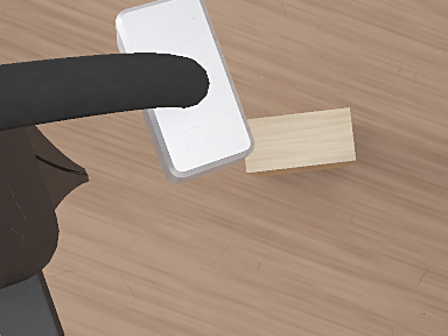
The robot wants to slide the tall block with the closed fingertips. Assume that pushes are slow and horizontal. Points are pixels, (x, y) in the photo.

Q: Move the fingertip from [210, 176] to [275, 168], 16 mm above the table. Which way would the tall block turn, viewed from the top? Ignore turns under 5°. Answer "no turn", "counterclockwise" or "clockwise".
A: counterclockwise
